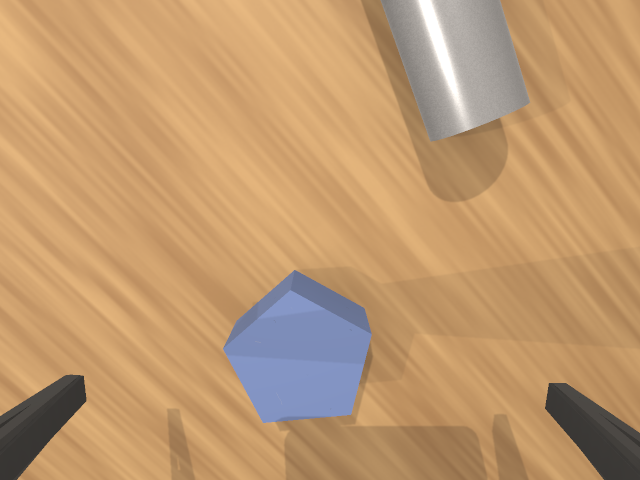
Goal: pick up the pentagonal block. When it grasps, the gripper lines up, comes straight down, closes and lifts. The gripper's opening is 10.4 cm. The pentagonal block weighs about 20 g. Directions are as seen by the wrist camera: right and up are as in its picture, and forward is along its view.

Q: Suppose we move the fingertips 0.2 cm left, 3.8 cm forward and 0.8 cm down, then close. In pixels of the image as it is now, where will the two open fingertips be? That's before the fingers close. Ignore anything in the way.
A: (147, 370) and (474, 375)

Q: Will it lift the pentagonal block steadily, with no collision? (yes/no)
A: yes

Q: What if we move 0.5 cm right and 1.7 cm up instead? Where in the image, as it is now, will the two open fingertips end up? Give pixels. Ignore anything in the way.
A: (106, 310) and (567, 318)
